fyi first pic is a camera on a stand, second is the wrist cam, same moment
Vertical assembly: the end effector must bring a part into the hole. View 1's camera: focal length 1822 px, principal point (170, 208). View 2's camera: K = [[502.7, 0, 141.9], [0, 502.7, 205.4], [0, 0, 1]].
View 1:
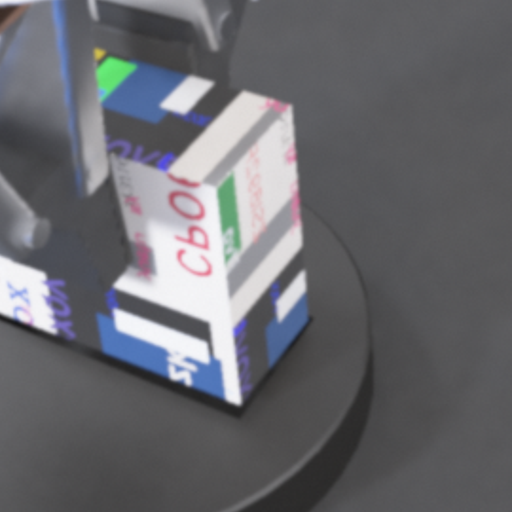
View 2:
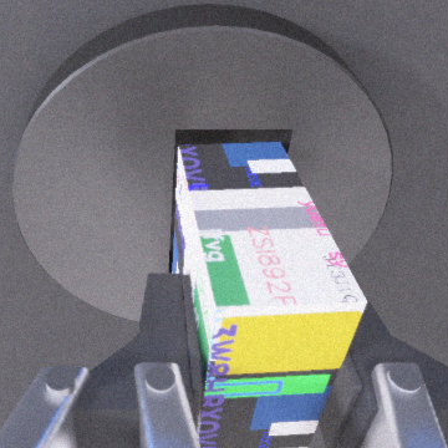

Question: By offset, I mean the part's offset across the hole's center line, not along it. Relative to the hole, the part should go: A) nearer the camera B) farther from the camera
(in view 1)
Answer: B

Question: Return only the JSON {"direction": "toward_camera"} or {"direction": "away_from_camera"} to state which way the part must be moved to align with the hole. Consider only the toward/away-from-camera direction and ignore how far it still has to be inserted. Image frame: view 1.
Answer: {"direction": "away_from_camera"}

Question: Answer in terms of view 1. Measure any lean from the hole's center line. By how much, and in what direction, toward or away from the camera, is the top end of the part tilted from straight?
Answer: 3.7° away from the camera

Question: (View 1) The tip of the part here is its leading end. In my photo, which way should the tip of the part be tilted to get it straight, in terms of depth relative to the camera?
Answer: Away from the camera
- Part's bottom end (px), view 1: (147, 314)
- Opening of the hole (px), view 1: (143, 314)
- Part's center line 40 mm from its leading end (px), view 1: (119, 132)
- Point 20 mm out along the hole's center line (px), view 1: (128, 233)
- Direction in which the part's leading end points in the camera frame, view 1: [0.10, 0.76, 0.64]
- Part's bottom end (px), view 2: (218, 233)
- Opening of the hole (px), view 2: (221, 224)
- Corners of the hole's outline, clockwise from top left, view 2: (175, 129), (293, 129), (256, 296), (167, 296)
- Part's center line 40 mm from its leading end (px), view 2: (257, 373)
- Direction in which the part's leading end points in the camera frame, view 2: [-0.06, -0.61, 0.79]
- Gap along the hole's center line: 1.5 mm
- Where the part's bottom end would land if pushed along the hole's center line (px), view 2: (218, 228)
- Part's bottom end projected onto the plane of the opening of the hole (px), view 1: (148, 320)

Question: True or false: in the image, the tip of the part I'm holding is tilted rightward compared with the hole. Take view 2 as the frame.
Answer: False

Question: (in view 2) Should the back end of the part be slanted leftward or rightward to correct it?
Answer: It should be slanted leftward.
